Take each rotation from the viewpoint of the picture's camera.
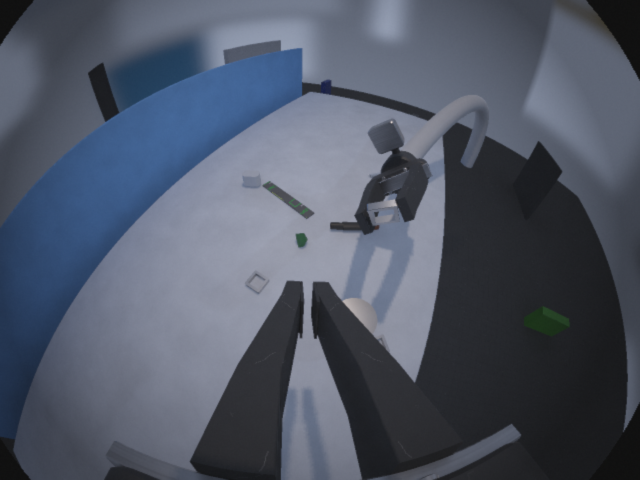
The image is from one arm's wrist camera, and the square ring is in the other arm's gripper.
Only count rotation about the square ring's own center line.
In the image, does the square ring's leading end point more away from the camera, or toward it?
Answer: Toward

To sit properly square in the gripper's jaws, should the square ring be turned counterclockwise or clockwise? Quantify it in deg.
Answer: Counterclockwise, 18°
